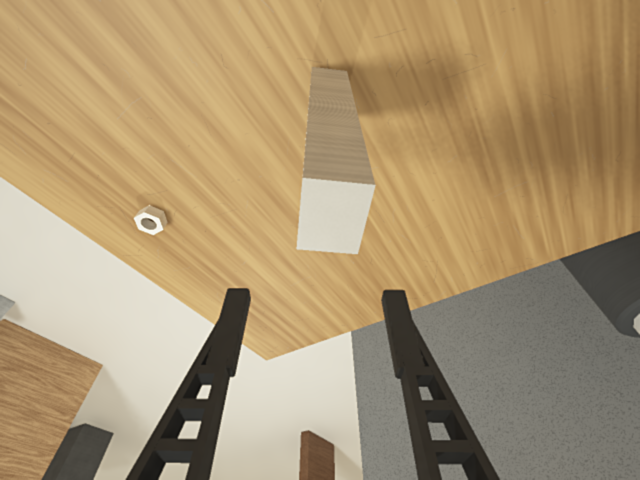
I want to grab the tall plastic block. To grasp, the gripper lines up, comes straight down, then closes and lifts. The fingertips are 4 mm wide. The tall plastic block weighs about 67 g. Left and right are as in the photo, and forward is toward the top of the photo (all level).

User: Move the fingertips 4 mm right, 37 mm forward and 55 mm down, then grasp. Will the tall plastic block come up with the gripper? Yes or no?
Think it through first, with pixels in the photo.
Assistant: Open fingertips: [268, 139] and [383, 141]
Their height above the table: 75 mm
Way in: clear.
The fingers overlap it by 54 mm from their tips.
Width at the pads: 21 mm
Once gripped, the pads press on it head-on.
Weight: about 67 g
Center of mass: [328, 135], 2 mm horizontally from the middle of where it's gripped
The pads can hold that.
Answer: Yes
